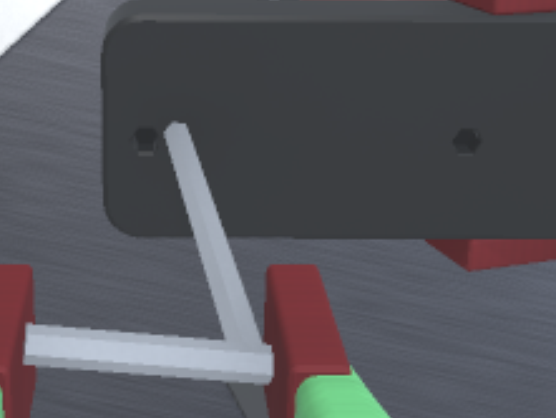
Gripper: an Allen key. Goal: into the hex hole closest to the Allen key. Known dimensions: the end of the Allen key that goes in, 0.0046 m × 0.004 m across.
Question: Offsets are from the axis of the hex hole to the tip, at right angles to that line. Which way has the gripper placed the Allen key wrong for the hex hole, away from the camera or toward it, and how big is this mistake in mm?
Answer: Toward the camera, 1.8 mm.
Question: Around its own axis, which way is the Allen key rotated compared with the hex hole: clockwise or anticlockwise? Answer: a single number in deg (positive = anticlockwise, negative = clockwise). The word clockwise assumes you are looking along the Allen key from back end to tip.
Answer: -9
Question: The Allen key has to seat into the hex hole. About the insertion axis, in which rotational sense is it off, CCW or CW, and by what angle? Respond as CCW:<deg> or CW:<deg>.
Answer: CW:9
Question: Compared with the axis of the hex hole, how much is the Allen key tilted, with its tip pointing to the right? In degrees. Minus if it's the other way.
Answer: -5
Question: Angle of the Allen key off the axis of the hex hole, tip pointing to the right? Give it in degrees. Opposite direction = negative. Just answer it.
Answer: -5
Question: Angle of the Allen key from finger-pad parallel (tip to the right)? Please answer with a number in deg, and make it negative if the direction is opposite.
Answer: -6
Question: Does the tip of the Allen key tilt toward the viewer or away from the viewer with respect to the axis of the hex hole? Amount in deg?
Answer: 4° toward
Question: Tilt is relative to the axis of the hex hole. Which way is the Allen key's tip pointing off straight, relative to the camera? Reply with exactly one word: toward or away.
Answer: toward
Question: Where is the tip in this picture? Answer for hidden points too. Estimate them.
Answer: (176, 133)
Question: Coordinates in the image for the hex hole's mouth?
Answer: (145, 140)
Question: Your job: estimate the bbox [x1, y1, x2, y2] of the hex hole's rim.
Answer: [132, 128, 159, 153]
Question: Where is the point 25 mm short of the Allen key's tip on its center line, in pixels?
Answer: (195, 191)
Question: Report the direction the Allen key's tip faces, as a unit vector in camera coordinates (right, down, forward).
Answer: [-0.11, -0.44, 0.89]
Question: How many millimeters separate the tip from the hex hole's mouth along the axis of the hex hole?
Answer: 2.0 mm
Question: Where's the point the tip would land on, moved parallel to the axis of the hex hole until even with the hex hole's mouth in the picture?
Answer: (176, 130)
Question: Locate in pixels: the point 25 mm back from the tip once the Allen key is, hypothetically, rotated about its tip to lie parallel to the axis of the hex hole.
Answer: (180, 180)
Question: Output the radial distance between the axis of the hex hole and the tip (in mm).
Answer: 5.7
